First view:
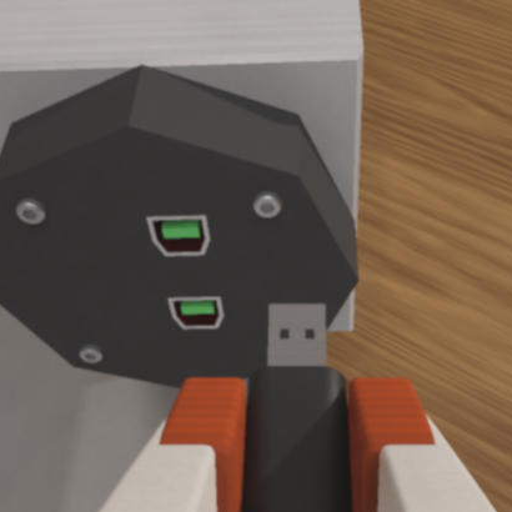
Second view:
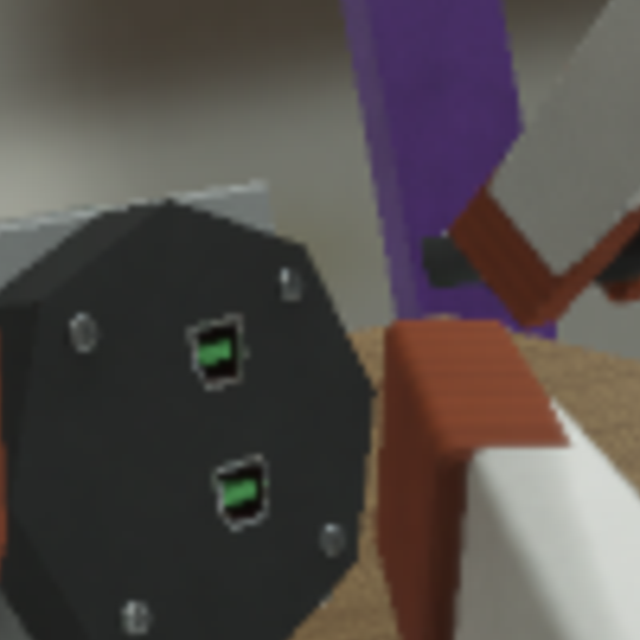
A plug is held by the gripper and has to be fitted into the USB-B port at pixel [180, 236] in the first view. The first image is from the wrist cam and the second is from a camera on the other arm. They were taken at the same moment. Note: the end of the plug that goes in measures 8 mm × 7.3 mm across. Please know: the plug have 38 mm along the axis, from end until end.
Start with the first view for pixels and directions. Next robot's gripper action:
Twist the plug 2.1° counterclockwise, as seen from its back end. Move the plug 19.7 mm left and 11.3 mm farther from the camera. Then push it straight in.
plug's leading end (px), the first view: (297, 319)
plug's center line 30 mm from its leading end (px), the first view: (297, 505)
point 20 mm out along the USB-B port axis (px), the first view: (169, 322)
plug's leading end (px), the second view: (439, 261)
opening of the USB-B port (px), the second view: (219, 353)
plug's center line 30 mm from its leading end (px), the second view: (613, 242)
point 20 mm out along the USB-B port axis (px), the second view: (316, 347)
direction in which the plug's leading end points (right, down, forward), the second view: [-0.65, 0.07, 0.75]
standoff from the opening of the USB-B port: 26.6 mm
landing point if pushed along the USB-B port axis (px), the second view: (308, 275)
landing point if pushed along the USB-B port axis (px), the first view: (297, 197)
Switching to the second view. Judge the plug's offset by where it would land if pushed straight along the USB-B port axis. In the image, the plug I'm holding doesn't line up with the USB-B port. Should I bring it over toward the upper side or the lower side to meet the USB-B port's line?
lower
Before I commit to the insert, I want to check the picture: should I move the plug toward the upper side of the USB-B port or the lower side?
Move it toward the lower side in the picture.
